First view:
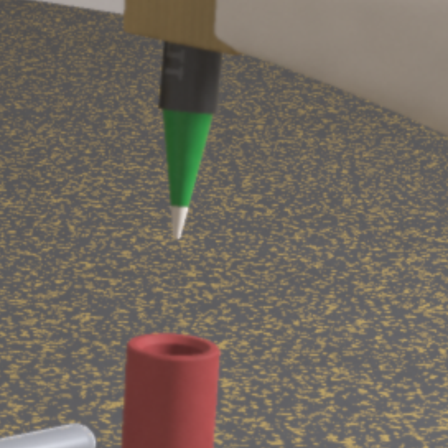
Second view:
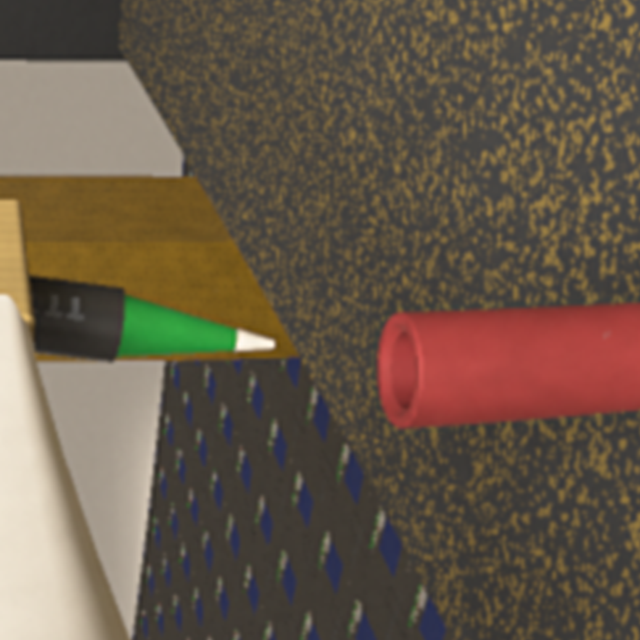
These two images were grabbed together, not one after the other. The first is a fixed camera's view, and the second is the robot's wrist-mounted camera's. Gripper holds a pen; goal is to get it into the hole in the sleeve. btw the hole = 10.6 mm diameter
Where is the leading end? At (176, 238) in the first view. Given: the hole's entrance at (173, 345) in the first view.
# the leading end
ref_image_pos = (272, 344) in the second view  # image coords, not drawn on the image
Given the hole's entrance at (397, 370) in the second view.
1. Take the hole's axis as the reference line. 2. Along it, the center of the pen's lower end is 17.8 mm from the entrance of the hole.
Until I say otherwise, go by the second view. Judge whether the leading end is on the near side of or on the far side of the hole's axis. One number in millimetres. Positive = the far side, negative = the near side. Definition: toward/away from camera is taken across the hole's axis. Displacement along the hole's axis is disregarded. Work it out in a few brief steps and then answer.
The second view: leading end at (272, 344), hole at (397, 370)
The first view: leading end at (176, 238), hole at (173, 345)
Let g be the gap along the axis, d the offset away from the second view's camera, and s the offset downward in the second view
s ≈ -4.1 mm
In the second view it looks 16.7 mm out along the axis: 0.92 g + 0.38 d + 0.01 s = 16.7
In the first view it looks -0.6 mm across the axis (right is positive): -1.0 d - 0.01 s = -0.6
Solving: g = 17.9 mm, d = 0.6 mm
=> 0.6

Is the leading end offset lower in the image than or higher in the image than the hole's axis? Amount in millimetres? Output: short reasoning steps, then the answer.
Leading end at (272, 344), hole at (397, 370)
Gap along the axis ≈ 17.8 mm
Pushed straight in, it lands at (395, 340)
Its miss has a component of 30.1 px toward the top of the picture
Scale that way ≈ 7.3 px/mm
Offset = 30.1 / 7.3 = 4.1 mm
=> 4.1 mm higher

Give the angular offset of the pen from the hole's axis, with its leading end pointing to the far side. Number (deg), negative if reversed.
2

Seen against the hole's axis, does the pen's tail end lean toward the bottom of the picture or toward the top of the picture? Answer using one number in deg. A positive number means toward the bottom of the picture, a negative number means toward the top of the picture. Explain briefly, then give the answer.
Leading end at (272, 344)
30 mm back along its center line: (52, 316)
If it were straight, that would be at (50, 348)
The difference has a component of 31.2 px toward the top of the picture
At about 7.69 px/mm, that's 31.2 / 7.69 = 4.1 mm
Its tail end leans asin(4.1 / 30) = 8° that way, so its leading end points toward the bottom of the picture
=> -8
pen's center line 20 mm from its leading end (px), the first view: (187, 120)
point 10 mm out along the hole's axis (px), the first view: (176, 288)
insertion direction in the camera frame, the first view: [-0.08, 0.95, 0.31]
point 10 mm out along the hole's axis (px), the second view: (329, 373)
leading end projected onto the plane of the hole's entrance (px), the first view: (170, 338)
